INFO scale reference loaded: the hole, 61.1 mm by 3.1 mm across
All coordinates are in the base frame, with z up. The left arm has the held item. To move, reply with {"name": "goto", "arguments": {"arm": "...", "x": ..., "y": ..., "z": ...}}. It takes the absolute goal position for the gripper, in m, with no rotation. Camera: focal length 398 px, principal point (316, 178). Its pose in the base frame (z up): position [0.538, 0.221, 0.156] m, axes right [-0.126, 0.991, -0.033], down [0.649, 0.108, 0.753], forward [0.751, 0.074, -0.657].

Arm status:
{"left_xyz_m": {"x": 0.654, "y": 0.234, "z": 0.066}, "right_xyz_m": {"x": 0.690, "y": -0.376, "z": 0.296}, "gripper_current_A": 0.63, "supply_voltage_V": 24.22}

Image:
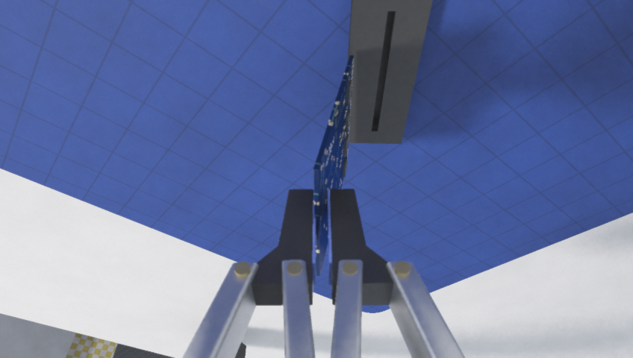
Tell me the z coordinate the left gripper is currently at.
0.066 m
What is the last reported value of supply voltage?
24.22 V
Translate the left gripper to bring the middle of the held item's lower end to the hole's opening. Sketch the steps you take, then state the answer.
Now at {"x": 0.654, "y": 0.234, "z": 0.066}
Move by {"x": -0.018, "y": 0.011, "z": -0.004}
x: 0.654 - 0.018 = 0.636
y: 0.234 + 0.011 = 0.245
z: 0.066 - 0.004 = 0.062
=> {"name": "goto", "arguments": {"arm": "left", "x": 0.636, "y": 0.245, "z": 0.062}}
